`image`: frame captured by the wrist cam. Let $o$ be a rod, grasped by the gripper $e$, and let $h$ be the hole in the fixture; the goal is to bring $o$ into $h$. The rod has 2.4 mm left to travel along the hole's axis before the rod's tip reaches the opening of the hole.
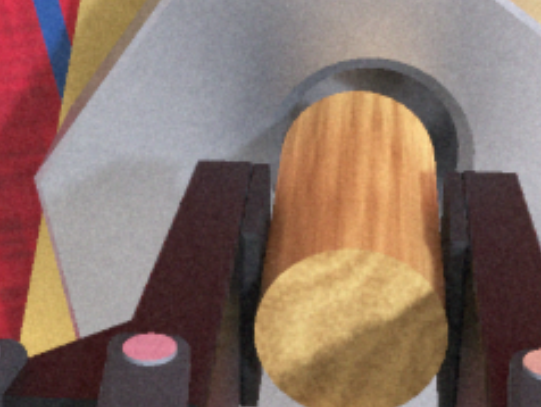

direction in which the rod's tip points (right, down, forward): [0.01, -0.48, 0.88]
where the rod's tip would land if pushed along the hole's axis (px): (357, 157)
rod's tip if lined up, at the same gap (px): (369, 165)
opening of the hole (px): (369, 158)
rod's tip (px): (357, 164)
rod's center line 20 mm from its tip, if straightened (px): (354, 230)
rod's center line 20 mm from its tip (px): (355, 230)
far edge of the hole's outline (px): (367, 238)
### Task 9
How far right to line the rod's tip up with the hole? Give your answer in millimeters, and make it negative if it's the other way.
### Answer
1.6
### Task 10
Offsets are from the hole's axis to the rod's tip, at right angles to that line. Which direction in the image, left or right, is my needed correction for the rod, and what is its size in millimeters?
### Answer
Right, 1.6 mm
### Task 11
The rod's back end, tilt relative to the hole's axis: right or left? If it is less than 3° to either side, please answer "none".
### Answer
none
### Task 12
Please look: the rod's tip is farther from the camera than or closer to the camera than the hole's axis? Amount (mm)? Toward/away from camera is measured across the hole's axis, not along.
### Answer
0.1 mm closer
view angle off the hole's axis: 23°
